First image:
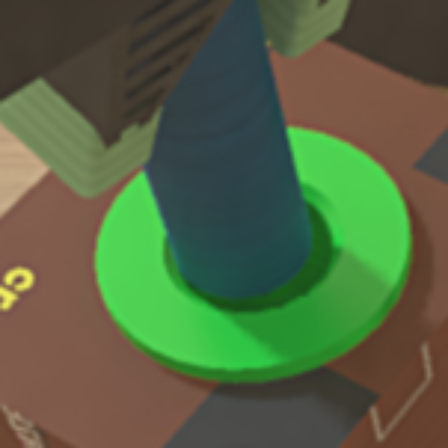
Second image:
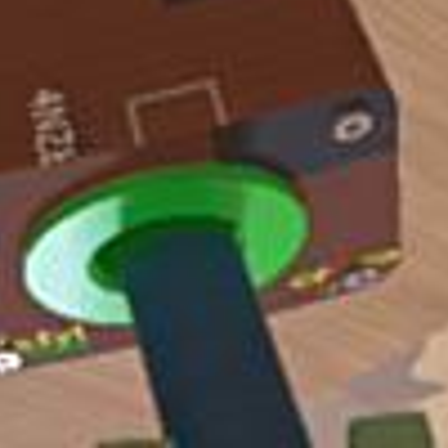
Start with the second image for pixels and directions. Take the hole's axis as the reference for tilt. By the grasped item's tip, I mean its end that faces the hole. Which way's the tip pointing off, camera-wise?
Away from the camera.
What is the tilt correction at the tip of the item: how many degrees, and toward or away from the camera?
1.6° toward the camera
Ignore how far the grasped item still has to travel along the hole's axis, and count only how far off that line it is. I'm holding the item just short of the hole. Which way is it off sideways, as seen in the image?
Right.
